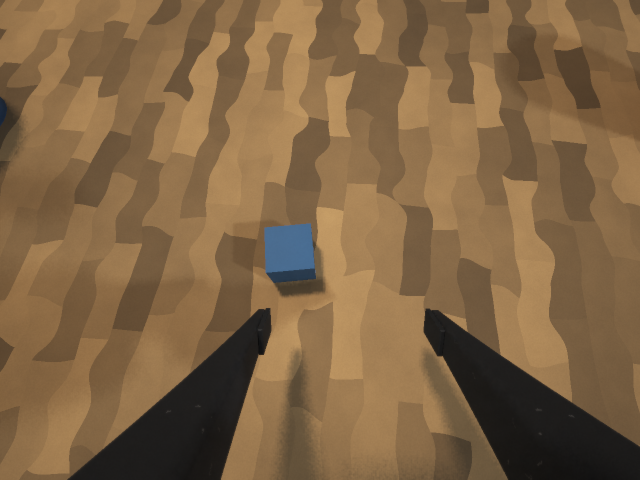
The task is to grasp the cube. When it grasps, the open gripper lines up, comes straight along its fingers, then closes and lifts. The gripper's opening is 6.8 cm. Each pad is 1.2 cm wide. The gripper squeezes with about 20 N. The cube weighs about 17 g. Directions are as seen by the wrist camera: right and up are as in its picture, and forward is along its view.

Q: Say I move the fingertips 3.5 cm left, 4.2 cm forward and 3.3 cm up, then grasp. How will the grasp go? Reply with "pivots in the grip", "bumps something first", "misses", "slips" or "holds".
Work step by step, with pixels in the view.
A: Open fingertips: (223, 243) and (339, 243)
Their height above the table: 1.9 cm
Way in: clear.
The fingers overlap it by 1.4 cm from their tips.
Width at the pads: 2.6 cm
Once gripped, the pads press on it head-on.
Weight: about 17 g
Center of mass: (291, 254)
The pads can hold that.
Answer: holds

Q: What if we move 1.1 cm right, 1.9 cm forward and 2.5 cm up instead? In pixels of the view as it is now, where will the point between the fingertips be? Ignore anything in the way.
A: (365, 260)

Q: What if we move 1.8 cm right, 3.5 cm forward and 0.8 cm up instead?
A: (373, 289)
